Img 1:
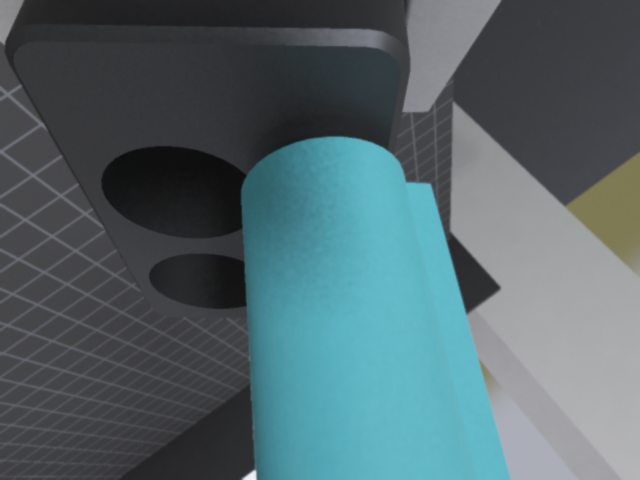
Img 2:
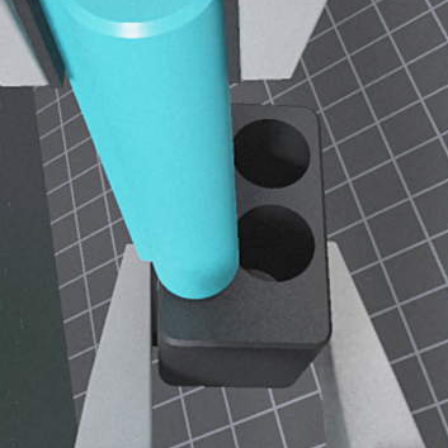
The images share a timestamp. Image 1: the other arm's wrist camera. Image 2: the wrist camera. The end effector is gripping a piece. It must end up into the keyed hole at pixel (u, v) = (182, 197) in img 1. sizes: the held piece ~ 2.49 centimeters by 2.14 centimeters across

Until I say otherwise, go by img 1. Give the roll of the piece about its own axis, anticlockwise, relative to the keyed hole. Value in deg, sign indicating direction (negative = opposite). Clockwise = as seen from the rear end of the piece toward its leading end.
-11
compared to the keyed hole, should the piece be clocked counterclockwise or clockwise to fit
counterclockwise
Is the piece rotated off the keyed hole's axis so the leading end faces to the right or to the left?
left
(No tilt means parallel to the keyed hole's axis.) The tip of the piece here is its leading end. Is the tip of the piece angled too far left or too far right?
Too far left
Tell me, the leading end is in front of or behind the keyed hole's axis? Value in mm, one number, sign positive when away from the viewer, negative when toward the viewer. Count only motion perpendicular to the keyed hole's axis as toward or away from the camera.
-9.8
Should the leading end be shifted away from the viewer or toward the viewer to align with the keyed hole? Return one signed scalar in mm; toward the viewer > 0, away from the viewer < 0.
-9.8
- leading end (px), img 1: (322, 185)
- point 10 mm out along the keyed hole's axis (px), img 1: (172, 257)
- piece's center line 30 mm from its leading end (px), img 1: (355, 413)
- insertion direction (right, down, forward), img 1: [0.01, -0.85, 0.53]
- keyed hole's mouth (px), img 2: (273, 242)
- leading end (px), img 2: (196, 260)
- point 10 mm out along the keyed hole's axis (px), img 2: (278, 226)
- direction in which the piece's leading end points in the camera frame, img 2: [0.05, 0.38, 0.92]
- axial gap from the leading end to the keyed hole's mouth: 2.7 mm
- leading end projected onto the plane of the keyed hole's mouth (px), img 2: (196, 264)
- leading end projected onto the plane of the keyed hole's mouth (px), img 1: (322, 169)
